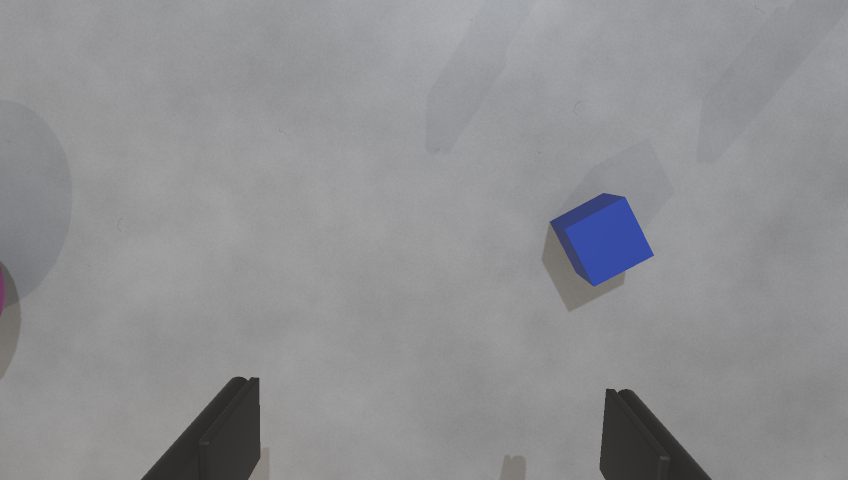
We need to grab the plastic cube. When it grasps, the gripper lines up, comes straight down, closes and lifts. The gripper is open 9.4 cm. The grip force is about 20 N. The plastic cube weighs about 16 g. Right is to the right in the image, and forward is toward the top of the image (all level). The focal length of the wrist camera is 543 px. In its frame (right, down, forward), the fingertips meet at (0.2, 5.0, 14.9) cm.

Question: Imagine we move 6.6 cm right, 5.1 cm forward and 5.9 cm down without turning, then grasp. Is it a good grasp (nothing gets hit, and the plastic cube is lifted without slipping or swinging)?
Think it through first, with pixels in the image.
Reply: Open fingertips: (483, 212) and (739, 221)
Their height above the table: 3.5 cm
Way in: clear.
Between the pads: nothing. They close 0.9 cm short of it.
Answer: No

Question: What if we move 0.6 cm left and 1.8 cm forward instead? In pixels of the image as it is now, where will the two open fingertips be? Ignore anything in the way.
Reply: (233, 353) and (581, 364)

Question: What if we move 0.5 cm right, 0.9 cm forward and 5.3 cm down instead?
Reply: (315, 328) and (570, 336)

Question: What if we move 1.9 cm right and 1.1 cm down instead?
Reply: (337, 400) and (655, 410)

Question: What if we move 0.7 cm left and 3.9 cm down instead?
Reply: (275, 365) and (547, 373)
